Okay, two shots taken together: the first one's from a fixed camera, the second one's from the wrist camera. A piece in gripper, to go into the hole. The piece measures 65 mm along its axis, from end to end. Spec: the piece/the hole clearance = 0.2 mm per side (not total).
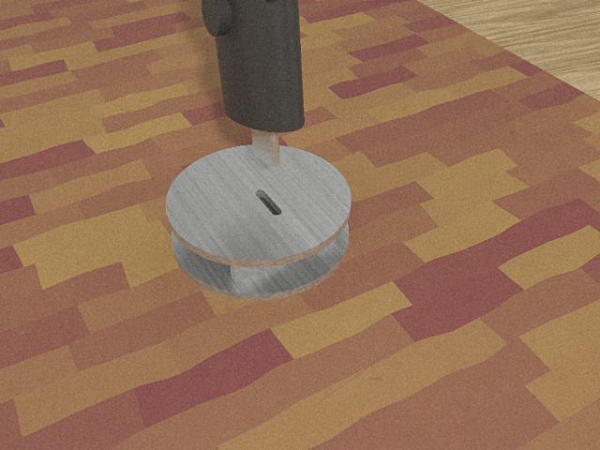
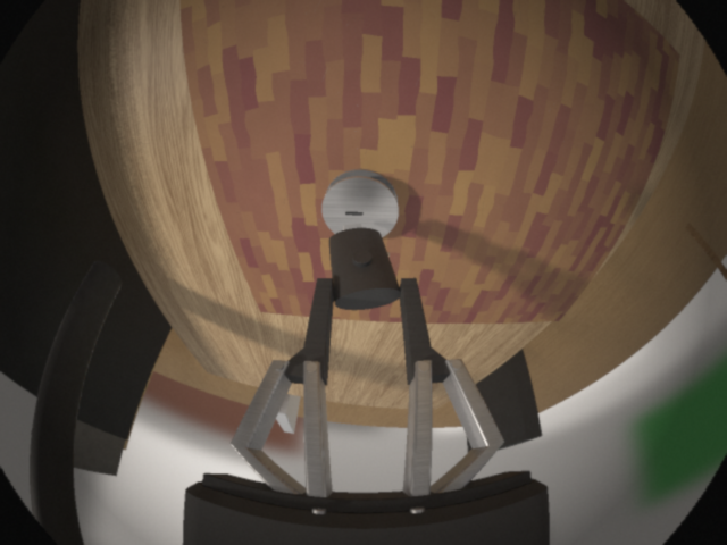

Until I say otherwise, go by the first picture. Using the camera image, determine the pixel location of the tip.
[267, 159]

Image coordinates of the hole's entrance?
[268, 202]

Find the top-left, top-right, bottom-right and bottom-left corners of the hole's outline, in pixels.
[253, 192], [262, 188], [283, 212], [274, 216]

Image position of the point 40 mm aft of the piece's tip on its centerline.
[254, 22]

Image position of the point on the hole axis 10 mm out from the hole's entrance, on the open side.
[267, 176]

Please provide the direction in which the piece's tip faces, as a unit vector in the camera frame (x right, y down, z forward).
[0.06, 0.88, 0.47]

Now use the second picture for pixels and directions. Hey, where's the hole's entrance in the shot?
[354, 213]

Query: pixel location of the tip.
[352, 225]

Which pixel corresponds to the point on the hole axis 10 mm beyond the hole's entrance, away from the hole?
[353, 220]

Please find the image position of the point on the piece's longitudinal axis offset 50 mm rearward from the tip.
[364, 278]

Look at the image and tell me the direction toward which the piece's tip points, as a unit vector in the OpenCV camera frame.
[-0.16, -0.72, 0.67]

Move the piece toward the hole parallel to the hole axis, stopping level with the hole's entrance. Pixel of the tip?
[354, 213]

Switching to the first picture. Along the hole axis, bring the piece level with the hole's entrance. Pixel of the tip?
[268, 202]

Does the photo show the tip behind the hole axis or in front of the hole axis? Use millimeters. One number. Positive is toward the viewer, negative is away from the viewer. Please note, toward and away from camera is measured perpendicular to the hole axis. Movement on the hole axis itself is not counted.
0.0

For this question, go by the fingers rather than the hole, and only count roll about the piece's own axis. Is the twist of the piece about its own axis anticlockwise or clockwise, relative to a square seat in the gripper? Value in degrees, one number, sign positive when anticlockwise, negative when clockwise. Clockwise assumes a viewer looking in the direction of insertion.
0.0

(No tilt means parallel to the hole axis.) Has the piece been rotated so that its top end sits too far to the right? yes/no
no

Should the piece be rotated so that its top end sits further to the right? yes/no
yes

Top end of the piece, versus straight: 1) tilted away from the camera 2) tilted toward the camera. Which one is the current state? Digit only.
1

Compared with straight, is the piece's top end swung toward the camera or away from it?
The top end is swung away from the camera.
